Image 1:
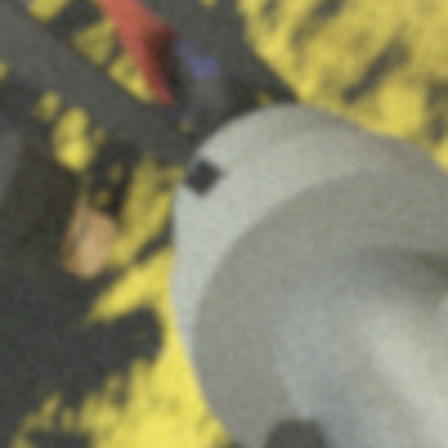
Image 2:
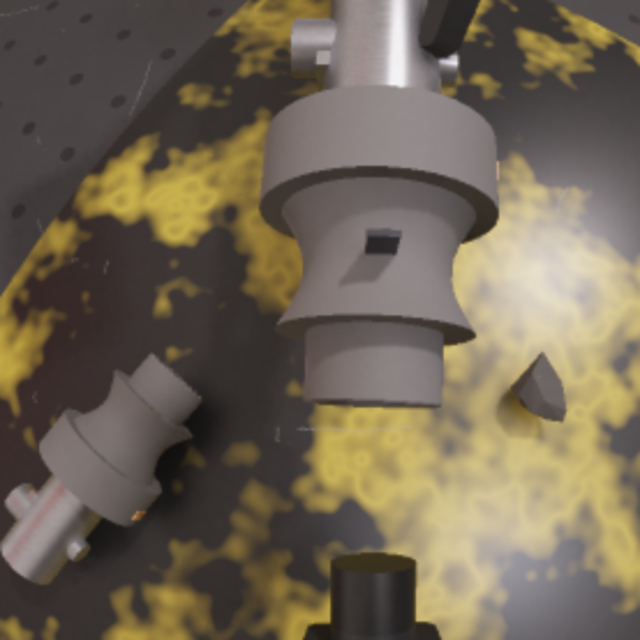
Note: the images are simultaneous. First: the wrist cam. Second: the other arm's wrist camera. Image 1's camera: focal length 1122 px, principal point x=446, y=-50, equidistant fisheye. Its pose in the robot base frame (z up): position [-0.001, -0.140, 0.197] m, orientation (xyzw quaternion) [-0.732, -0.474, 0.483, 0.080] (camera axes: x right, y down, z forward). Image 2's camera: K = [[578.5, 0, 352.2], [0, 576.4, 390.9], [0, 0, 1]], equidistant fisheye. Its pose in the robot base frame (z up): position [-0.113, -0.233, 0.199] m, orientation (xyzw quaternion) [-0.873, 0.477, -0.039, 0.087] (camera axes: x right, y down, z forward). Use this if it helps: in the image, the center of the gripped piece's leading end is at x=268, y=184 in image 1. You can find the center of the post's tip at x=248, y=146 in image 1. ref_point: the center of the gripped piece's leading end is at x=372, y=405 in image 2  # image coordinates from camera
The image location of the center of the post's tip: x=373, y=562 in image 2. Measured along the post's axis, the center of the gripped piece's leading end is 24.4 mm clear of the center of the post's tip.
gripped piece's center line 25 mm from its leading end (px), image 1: x=320, y=264
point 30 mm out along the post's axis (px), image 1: x=301, y=216
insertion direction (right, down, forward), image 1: [-0.40, -0.15, 0.91]
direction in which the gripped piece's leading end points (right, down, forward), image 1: [-0.38, -0.19, 0.91]
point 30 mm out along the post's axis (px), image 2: x=373, y=369
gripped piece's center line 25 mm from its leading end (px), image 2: x=378, y=241
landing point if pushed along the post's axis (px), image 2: x=372, y=568
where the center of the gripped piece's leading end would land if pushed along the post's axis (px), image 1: x=229, y=131
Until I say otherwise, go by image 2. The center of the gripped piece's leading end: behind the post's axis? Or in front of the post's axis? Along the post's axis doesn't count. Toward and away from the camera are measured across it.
in front
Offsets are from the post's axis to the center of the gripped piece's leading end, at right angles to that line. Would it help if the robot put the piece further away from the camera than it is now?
Yes
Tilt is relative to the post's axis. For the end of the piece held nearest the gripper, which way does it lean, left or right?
right
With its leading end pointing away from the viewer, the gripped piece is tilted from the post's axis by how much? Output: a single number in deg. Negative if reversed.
-1
